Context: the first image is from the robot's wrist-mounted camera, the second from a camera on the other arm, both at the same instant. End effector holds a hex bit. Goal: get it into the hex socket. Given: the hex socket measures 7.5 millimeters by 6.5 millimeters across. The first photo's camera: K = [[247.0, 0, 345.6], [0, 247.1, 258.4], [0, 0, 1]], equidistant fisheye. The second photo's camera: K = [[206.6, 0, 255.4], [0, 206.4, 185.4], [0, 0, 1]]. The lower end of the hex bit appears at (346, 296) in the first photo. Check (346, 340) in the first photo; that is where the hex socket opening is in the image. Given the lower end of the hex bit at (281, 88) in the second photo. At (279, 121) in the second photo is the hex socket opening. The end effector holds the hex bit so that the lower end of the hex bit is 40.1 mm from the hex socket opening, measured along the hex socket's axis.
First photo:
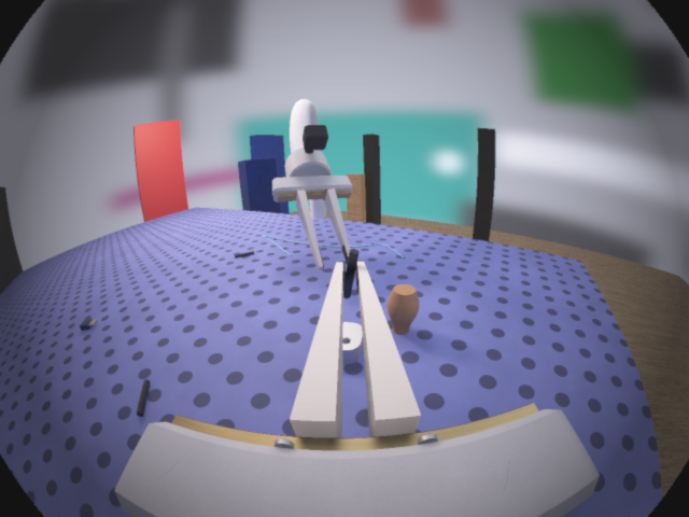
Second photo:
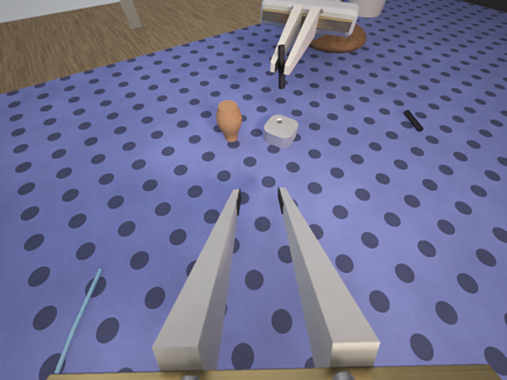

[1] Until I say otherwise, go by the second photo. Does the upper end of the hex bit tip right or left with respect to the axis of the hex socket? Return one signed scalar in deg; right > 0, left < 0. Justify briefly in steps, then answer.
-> Leading end at (281, 88)
30 mm back along its center line: (281, 53)
If it were straight, that would be at (285, 56)
The difference has a component of 4.8 px left
At about 1.12 px/mm, that's 4.8 / 1.12 = 4.3 mm
Its upper end leans asin(4.3 / 30) = 8° that way, so its leading end points right
So: -8

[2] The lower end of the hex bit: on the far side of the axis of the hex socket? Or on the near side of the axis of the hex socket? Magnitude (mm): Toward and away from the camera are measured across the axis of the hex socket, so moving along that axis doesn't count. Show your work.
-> The second photo: leading end at (281, 88), hex socket at (279, 121)
The first photo: leading end at (346, 296), hex socket at (346, 340)
Let g be the gap along the axis, d the offset away from the second photo's camera, and s the offset to the right in the second photo
s ≈ -1.7 mm
In the second photo it looks 31.2 mm out along the axis: 0.78 g + 0.62 d = 31.2
In the first photo it looks 30.8 mm out along the axis: 0.76 g - 0.65 d - 0.09 s = 30.8
Solving: g = 40.2 mm, d = -0.2 mm
So: 0.2 mm to the near side

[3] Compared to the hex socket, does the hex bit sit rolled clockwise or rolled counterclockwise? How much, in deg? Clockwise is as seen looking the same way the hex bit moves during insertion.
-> Unclear from this view: somewhere between 9 degrees clockwise and 36 degrees counterclockwise. I'd look again from closer, or from another side.

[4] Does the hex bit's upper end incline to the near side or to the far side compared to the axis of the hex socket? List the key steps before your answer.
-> If it were straight, the hex bit would be seen about 59° from end-on
It's seen about 71° from end-on
Its upper end leans 71 - 59 = 12° to the far side, so its leading end points to the near side
So: Far side

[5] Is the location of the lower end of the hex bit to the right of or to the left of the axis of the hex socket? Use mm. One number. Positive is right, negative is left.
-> -1.7
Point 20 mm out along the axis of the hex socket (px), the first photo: (345, 320)
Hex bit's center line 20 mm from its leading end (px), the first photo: (350, 273)
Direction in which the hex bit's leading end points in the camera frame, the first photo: [-0.14, 0.84, 0.52]
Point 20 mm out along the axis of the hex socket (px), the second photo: (281, 105)
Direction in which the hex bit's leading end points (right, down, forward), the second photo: [0.10, 0.72, 0.69]
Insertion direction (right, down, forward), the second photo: [-0.01, 0.56, 0.83]
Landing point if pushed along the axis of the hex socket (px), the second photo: (277, 121)
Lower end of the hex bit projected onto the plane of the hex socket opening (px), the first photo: (348, 339)

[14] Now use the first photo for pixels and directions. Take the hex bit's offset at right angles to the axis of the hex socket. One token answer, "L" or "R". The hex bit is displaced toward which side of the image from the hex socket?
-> R

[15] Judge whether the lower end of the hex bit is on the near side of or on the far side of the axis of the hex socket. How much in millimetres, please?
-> 0.6 mm to the far side
